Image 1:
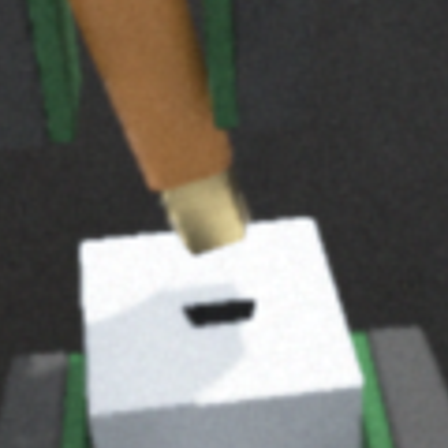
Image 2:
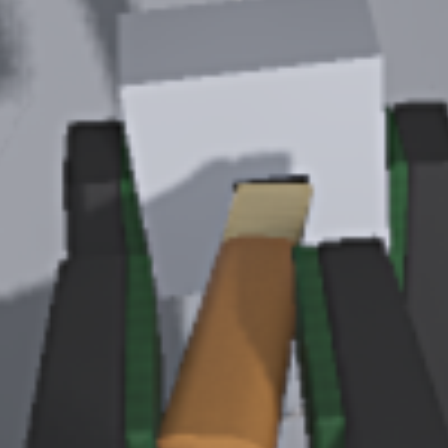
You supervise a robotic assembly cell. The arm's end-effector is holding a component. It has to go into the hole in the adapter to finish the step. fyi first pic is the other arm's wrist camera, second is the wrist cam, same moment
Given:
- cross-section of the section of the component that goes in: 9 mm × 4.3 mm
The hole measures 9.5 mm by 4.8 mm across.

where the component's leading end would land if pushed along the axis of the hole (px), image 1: (219, 287)
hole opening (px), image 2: (272, 193)
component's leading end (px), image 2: (277, 197)
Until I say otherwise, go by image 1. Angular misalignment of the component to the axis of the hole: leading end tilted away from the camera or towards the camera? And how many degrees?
2° away
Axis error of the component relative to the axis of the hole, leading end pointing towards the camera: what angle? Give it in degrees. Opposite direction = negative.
-2
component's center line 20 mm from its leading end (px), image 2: (247, 317)
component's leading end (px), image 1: (216, 240)
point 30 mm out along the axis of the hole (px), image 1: (205, 84)
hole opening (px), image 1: (220, 312)
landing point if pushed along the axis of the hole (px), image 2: (272, 161)
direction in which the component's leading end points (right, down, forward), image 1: [0.27, 0.70, 0.66]
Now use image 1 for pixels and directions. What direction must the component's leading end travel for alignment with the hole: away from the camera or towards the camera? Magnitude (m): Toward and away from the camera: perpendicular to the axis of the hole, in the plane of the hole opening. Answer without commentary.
0.0048 m towards
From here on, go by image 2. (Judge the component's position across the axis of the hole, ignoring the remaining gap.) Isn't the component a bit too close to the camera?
Yes
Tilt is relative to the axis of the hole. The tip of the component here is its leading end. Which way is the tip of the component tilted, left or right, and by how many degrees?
Right, 13 degrees
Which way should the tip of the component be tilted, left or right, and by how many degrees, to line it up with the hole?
Left, 13 degrees
